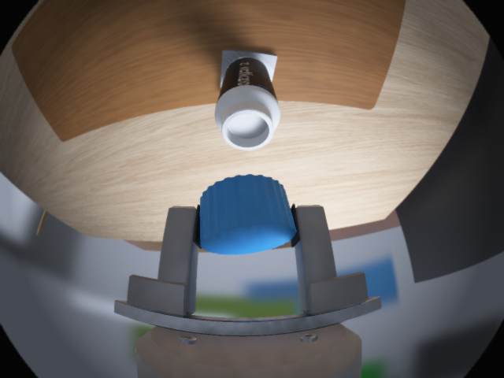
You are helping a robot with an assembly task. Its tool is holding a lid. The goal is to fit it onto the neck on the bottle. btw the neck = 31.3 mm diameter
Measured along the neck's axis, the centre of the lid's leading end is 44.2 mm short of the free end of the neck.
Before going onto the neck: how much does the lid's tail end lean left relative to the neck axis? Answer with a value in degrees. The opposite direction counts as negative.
-6.8
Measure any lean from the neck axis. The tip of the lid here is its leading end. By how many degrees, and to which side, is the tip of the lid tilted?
6.8° to the left
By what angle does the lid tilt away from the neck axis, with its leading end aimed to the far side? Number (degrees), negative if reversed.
0.0
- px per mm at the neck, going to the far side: 1.3
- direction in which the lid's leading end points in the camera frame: [-0.14, -0.83, 0.54]
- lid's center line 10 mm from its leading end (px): (246, 221)
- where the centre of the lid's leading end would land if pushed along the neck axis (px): (243, 137)
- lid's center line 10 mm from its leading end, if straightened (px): (243, 221)
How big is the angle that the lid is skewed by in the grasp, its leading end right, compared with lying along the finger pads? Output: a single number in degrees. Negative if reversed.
-6.8
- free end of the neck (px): (247, 131)
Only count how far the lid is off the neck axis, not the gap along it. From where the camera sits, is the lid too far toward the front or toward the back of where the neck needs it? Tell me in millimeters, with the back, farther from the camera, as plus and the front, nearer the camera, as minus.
+3.9 mm
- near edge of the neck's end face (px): (247, 110)
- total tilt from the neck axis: 6.8 degrees
